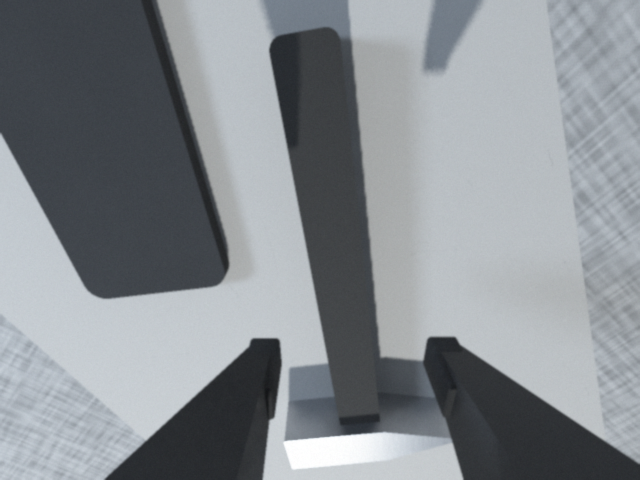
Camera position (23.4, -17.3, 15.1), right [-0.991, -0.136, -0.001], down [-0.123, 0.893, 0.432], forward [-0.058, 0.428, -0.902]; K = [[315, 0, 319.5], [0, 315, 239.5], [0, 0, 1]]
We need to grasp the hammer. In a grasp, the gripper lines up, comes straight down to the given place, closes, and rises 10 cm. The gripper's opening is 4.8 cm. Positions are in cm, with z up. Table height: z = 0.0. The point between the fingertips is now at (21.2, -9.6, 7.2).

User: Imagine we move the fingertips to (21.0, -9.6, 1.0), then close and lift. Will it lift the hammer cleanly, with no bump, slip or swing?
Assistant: No

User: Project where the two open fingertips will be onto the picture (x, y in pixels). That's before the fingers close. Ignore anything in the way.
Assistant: (298, 261) and (391, 260)
